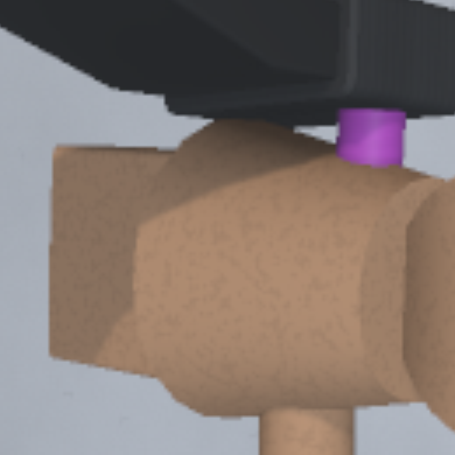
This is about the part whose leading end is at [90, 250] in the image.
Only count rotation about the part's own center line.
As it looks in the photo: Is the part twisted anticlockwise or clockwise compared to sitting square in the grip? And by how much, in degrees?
anticlockwise, 3°
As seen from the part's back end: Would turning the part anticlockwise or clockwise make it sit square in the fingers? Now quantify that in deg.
clockwise, 3°
